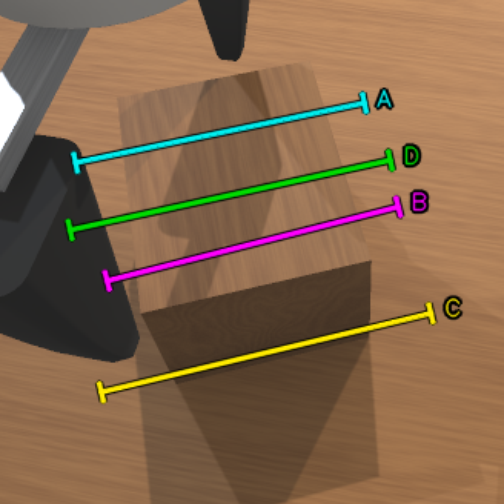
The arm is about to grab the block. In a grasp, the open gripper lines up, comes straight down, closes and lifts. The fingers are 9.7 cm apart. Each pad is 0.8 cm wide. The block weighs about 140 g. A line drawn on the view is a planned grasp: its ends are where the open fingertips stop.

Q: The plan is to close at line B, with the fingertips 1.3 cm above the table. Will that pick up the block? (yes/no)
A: yes
